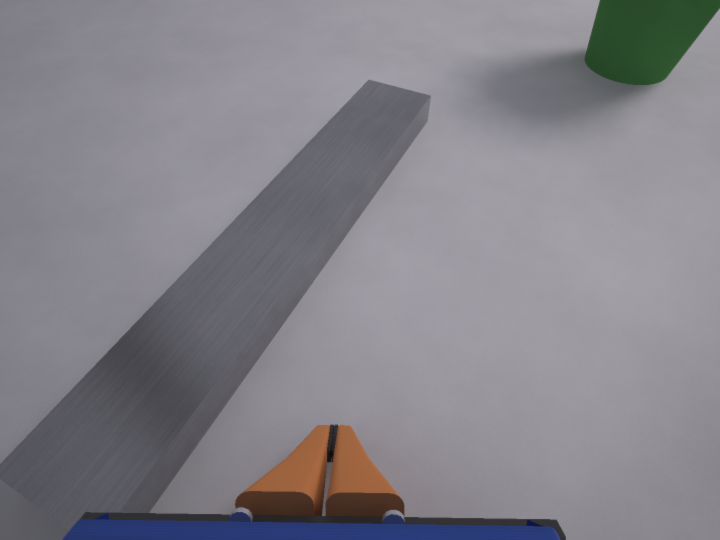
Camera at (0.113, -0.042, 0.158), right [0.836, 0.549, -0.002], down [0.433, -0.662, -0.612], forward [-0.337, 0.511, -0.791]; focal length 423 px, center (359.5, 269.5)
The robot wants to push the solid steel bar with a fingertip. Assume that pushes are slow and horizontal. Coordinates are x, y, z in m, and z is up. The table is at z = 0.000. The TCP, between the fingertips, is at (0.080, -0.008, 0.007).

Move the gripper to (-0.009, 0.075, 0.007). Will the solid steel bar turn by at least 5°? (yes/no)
no
